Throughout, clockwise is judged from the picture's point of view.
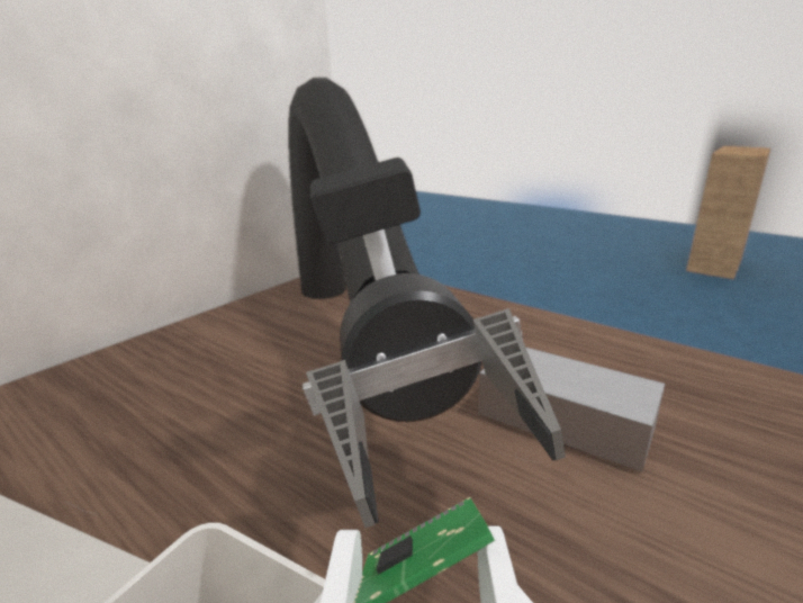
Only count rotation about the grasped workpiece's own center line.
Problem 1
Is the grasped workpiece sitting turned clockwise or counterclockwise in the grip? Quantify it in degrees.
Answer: 26 deg counterclockwise
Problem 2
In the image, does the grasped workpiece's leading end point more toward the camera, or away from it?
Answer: away
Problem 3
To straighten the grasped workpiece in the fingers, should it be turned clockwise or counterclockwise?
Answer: clockwise
